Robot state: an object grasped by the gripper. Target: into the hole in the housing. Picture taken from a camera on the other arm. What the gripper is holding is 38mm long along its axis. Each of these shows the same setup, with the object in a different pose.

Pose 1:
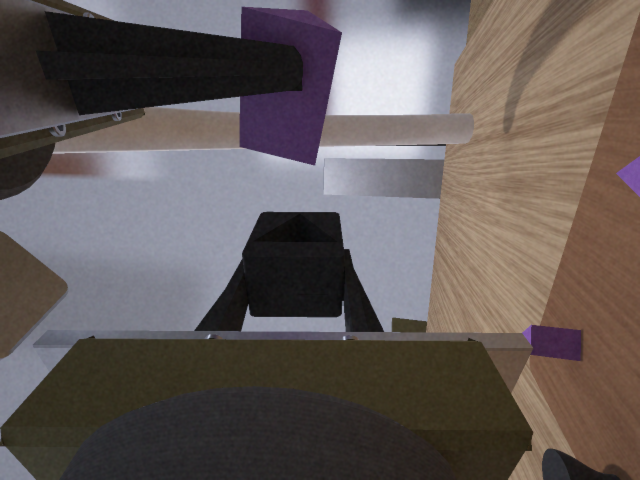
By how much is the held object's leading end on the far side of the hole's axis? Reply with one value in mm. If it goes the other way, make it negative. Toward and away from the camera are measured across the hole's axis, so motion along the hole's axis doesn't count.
1

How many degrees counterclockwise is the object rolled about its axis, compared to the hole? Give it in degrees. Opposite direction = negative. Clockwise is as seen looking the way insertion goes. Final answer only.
-6

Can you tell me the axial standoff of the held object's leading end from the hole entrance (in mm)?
33

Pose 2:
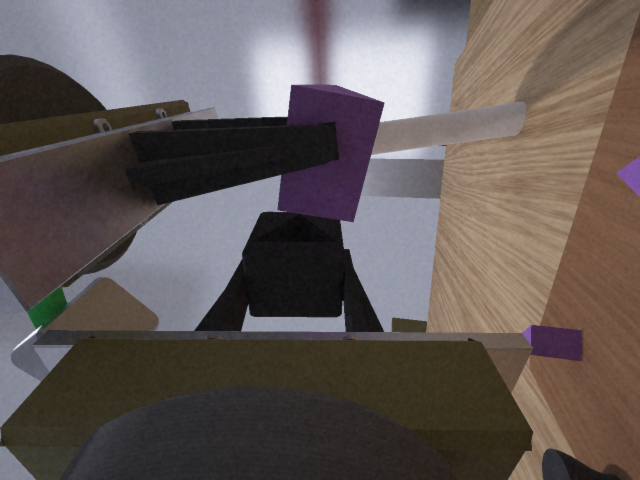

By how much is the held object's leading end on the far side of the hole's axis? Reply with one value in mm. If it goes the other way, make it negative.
-8

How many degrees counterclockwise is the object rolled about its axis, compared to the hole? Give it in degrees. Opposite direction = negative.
0

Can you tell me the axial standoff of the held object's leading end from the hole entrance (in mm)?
13

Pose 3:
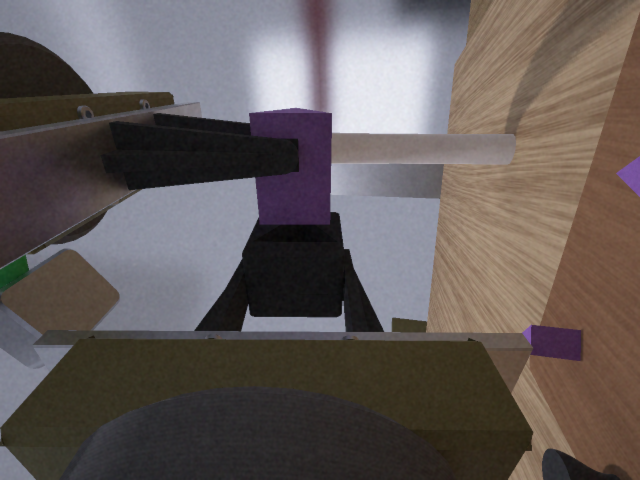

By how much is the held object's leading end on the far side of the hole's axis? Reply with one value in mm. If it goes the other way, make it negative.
0

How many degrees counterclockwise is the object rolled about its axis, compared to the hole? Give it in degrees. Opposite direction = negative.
0

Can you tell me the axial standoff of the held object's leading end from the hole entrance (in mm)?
6
